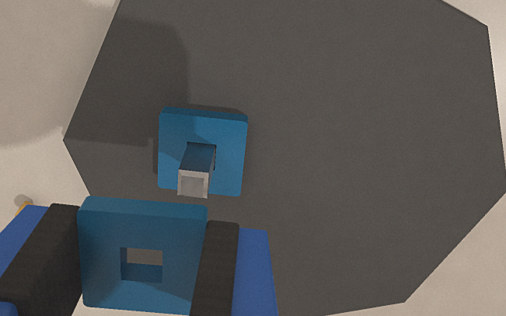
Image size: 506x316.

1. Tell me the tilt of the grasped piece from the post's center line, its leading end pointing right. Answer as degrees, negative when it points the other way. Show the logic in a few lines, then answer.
Leading end at (146, 248)
10 mm back along its center line: (134, 287)
If it were straight, that would be at (132, 287)
The difference has a component of 2.0 px right
At about 5.46 px/mm, that's 2.0 / 5.46 = 0.4 mm
Its rear end leans asin(0.4 / 10) = 2° that way, so its leading end points left
So: -2

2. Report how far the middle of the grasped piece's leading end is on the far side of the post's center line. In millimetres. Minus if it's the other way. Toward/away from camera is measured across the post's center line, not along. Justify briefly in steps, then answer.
Leading end at (146, 248), post at (192, 186)
Gap along the axis ≈ 20.7 mm
Pushed straight on, it lands at (168, 189)
Its miss has a component of 10.3 px away from the camera
Scale that way ≈ 3.36 px/mm
Offset = 10.3 / 3.36 = 3.1 mm
So: 3.1

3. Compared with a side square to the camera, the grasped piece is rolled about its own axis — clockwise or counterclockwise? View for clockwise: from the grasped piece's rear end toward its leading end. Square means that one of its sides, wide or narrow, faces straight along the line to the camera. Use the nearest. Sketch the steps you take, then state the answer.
Across its leading end, its midline runs from (88, 243) to (205, 253)
Square to the camera, that would run from (89, 232) to (203, 264)
So it's rolled about 14° counterclockwise
So: Counterclockwise

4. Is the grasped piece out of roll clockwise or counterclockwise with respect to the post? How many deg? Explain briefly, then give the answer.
Across its leading end, its midline runs from (88, 243) to (205, 253)
Matched to the post, that would run from (88, 243) to (205, 254)
So it's rolled about 1° counterclockwise
So: Counterclockwise, 1°
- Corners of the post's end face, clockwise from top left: (181, 175), (203, 178), (202, 197), (180, 194)
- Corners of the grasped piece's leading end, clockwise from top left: (85, 194), (208, 204), (202, 297), (91, 288)
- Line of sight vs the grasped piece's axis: 44°
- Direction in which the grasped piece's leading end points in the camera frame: [0.04, -0.35, 0.93]
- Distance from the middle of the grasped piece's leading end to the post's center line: 6.1 mm
